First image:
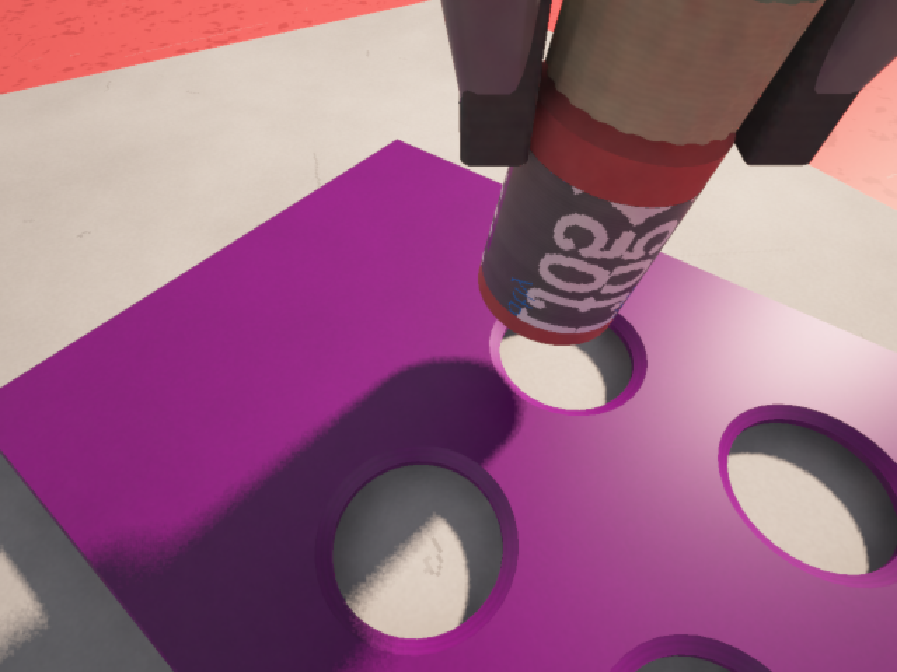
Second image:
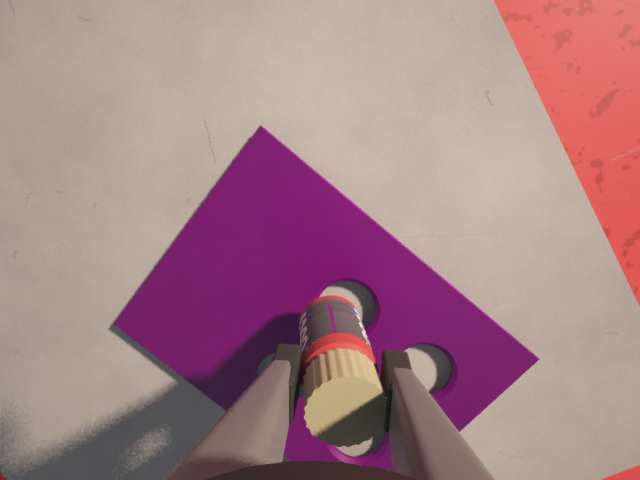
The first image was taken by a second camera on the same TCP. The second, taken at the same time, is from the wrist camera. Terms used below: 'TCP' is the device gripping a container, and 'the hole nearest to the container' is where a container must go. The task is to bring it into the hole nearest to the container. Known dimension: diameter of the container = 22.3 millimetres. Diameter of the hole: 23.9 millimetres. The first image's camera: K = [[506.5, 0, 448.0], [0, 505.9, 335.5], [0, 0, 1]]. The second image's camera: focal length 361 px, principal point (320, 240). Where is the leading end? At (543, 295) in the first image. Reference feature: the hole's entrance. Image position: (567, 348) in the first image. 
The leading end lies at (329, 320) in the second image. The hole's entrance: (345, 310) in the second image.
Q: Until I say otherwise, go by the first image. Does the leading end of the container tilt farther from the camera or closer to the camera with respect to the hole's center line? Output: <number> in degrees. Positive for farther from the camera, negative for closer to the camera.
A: 2
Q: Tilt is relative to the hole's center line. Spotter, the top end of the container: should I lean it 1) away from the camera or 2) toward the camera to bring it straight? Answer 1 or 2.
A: 1
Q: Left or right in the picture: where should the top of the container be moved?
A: Left
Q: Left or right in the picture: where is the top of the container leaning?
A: Right
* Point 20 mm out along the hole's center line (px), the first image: (591, 265)
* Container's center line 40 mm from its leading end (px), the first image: (666, 34)
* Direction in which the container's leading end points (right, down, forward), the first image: [-0.14, 0.57, 0.81]
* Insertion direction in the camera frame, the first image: [0.00, 0.63, 0.77]
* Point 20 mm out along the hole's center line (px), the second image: (345, 332)
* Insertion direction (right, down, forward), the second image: [0.08, -0.19, 0.98]
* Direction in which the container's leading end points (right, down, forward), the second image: [-0.06, -0.27, 0.96]
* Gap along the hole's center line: 12.7 mm
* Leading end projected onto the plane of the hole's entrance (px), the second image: (331, 307)
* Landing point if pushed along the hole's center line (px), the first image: (533, 344)
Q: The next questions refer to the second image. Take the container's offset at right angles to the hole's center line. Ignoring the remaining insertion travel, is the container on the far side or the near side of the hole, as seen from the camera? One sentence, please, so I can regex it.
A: It is on the near side.
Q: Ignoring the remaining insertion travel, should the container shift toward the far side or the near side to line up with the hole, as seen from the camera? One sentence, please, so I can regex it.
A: It should shift toward the far side.
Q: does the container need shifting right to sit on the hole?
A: yes
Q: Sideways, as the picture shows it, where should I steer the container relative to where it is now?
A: Further right
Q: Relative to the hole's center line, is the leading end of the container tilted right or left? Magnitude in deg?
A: Left, 8 degrees
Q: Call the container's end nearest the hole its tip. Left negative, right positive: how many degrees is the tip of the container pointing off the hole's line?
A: -8°
